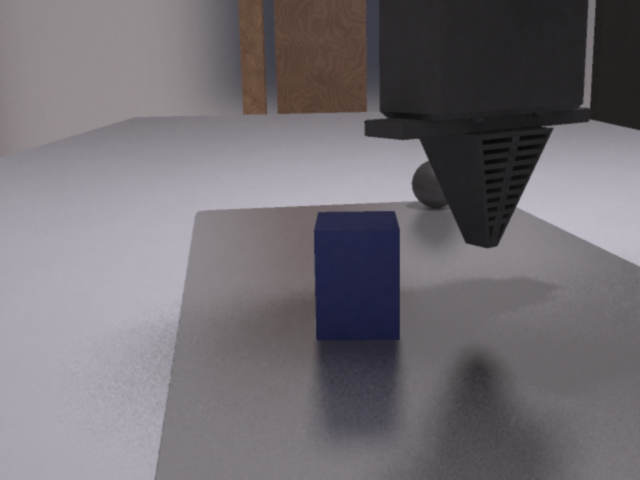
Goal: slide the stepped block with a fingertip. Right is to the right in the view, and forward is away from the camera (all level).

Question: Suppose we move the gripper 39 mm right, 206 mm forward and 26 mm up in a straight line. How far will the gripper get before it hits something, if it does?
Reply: All the way
